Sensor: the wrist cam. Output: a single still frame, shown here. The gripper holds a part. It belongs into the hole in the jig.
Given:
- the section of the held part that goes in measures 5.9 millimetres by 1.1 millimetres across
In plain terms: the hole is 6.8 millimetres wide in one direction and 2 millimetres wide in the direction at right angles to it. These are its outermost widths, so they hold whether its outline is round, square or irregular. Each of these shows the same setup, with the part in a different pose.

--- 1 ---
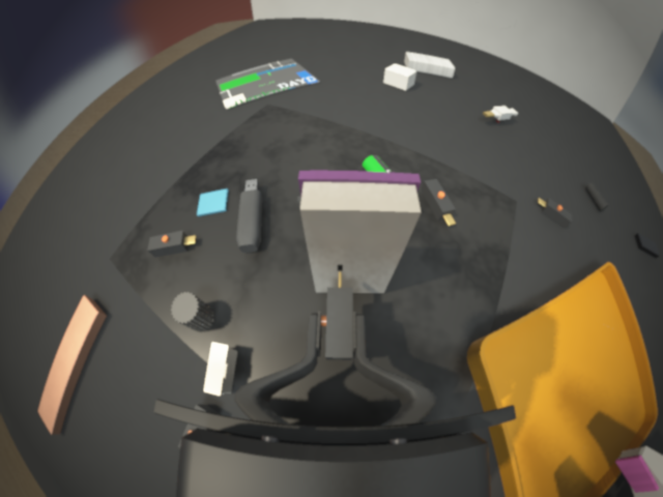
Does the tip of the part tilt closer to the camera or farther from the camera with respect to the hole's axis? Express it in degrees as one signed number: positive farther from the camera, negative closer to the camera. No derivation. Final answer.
0.0
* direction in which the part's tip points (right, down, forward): [0.02, -0.87, 0.48]
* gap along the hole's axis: 3.2 mm

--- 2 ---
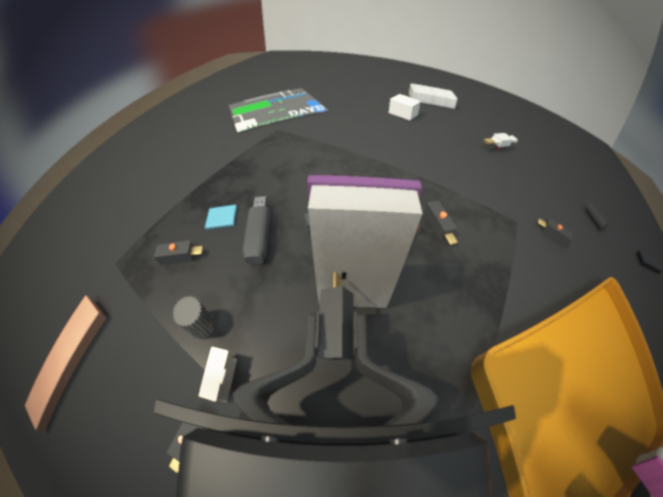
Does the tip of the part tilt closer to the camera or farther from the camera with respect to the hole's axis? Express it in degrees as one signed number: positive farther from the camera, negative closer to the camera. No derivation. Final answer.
-7.7
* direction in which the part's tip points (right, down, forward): [0.02, -0.87, 0.48]
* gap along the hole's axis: 1.4 mm

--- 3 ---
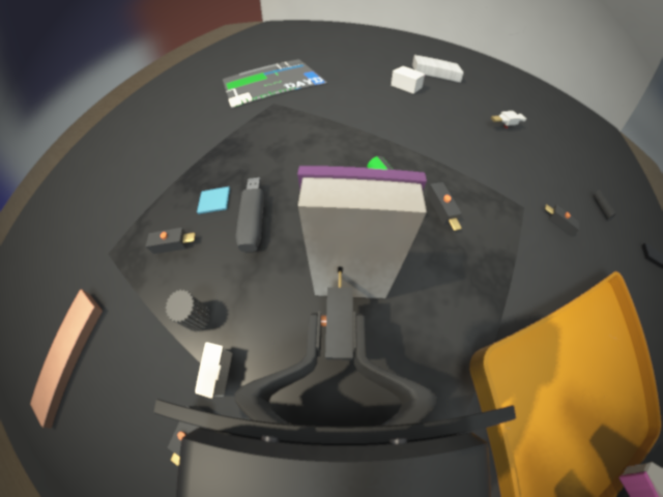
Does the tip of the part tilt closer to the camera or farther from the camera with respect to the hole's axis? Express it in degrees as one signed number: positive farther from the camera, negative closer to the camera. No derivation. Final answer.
-0.9
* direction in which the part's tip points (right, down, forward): [0.02, -0.87, 0.48]
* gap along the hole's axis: 0.2 mm

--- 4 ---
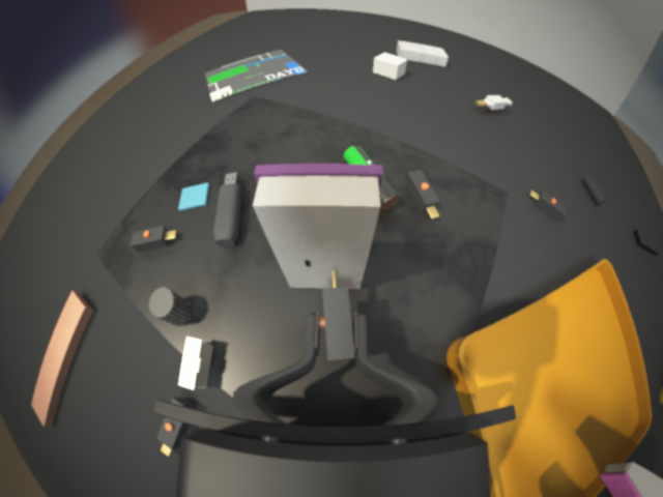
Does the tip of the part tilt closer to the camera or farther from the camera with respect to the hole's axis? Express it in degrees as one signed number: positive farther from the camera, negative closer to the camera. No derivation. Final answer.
-4.3
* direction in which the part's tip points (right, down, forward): [-0.09, -0.92, 0.38]
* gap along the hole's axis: 3.3 mm

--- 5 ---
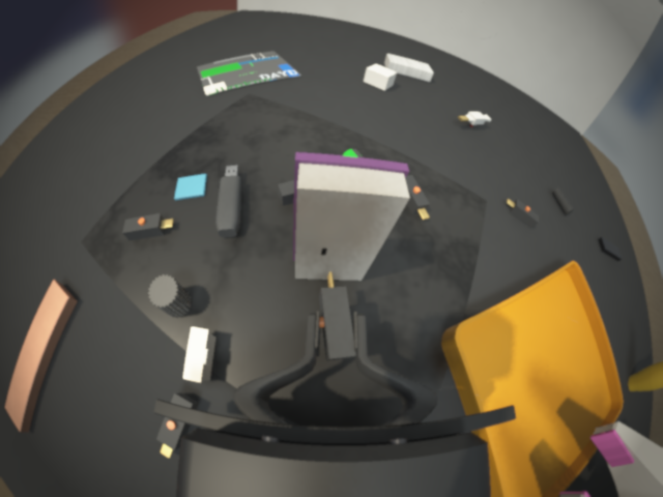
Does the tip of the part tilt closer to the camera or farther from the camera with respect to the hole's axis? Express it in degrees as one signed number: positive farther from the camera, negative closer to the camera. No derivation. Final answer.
-0.8
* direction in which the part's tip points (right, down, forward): [-0.12, -0.88, 0.46]
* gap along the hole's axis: 10.9 mm

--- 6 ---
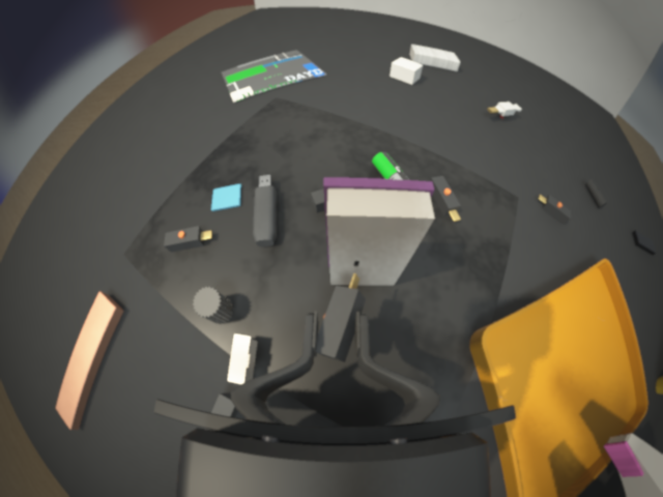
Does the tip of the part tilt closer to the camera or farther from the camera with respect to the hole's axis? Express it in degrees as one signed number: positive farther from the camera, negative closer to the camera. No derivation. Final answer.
+2.6
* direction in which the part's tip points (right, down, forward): [0.33, -0.84, 0.43]
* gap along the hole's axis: 9.6 mm

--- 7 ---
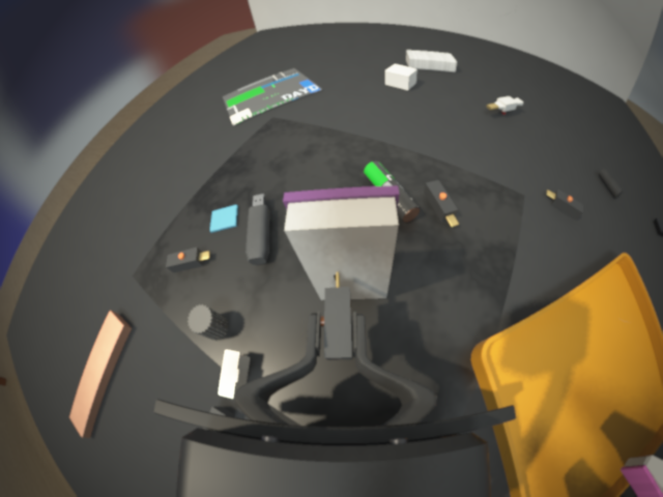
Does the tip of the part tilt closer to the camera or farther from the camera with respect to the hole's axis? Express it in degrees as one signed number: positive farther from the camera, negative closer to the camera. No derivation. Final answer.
+0.1
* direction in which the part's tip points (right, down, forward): [-0.01, -0.87, 0.49]
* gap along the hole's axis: 1.8 mm

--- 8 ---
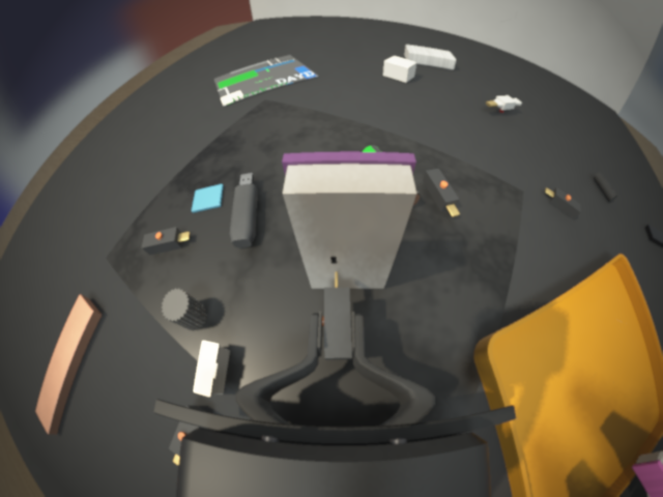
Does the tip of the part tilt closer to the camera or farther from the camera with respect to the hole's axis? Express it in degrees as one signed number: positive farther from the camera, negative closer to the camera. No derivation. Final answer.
-1.2
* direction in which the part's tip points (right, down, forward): [-0.02, -0.88, 0.47]
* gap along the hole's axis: 2.5 mm
